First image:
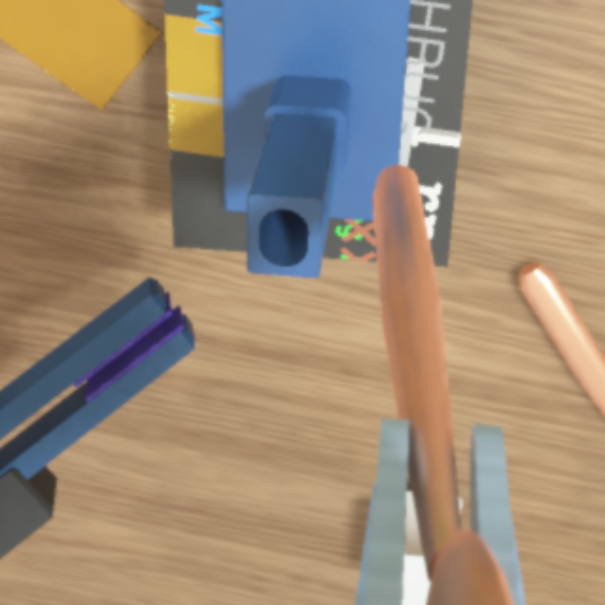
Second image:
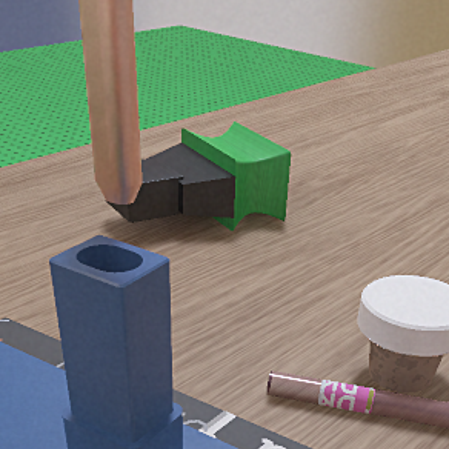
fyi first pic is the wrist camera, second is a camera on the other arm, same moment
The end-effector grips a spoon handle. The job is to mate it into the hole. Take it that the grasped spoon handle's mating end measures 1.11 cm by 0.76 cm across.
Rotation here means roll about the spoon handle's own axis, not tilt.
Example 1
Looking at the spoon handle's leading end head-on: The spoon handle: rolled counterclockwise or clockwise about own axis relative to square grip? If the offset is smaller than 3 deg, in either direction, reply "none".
counterclockwise

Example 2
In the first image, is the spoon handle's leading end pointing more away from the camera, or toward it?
away

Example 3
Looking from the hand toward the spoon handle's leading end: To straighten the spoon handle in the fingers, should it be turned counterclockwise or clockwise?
counterclockwise

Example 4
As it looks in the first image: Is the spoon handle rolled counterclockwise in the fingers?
no
